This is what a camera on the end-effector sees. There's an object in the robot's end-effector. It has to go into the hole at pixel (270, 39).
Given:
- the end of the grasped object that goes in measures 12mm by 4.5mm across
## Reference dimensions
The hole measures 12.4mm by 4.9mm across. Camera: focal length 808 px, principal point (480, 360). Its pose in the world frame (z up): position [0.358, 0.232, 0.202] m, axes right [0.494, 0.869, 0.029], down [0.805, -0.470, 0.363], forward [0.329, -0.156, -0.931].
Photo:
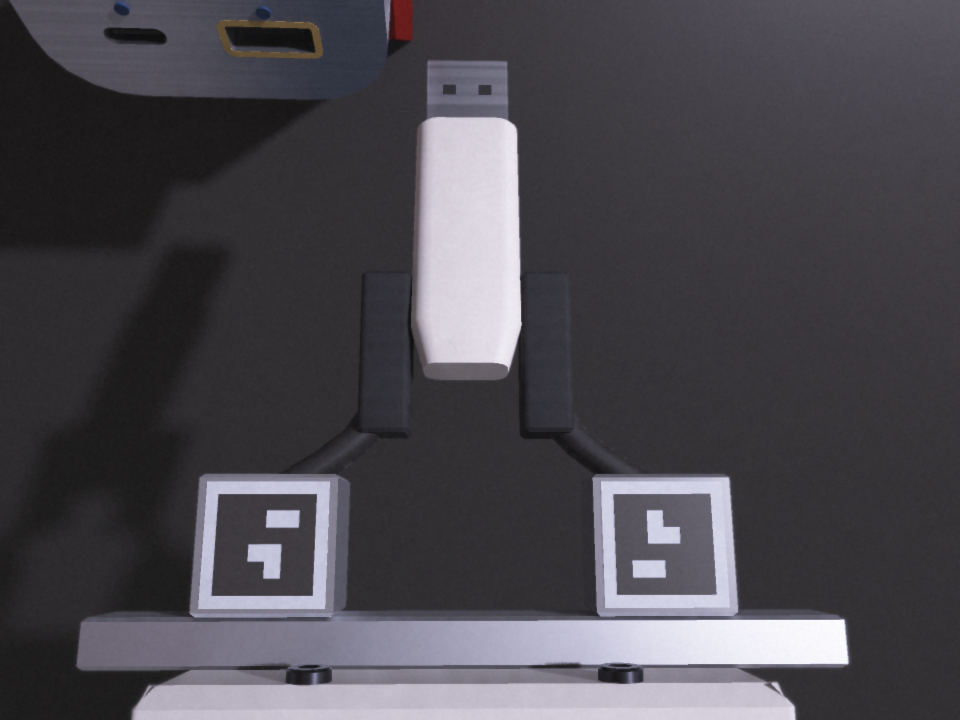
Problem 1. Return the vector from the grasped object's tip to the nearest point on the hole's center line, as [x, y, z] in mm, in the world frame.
[-17.9, -22.9, 3.7]
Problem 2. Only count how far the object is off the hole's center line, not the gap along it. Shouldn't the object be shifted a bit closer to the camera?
Yes
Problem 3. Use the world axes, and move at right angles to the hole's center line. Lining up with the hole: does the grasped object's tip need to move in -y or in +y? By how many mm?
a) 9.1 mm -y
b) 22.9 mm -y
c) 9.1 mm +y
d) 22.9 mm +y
b
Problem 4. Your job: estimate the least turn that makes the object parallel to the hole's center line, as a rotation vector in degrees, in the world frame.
[0, 0, 0]
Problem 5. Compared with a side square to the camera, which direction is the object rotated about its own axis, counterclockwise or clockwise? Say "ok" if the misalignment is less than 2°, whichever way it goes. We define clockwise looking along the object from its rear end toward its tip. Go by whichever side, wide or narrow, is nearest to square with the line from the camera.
ok
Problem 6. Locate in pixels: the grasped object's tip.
(467, 70)
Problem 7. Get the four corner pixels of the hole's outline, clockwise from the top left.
(223, 25), (311, 28), (316, 53), (232, 51)
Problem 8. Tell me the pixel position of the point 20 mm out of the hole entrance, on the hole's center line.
(256, 153)
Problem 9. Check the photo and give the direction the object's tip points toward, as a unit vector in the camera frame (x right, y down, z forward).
[0.00, -0.93, 0.38]
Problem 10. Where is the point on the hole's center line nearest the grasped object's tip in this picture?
(270, 40)
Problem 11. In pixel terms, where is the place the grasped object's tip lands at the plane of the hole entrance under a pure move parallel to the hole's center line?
(467, 69)
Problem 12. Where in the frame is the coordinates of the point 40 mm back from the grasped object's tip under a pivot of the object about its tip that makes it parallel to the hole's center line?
(466, 305)
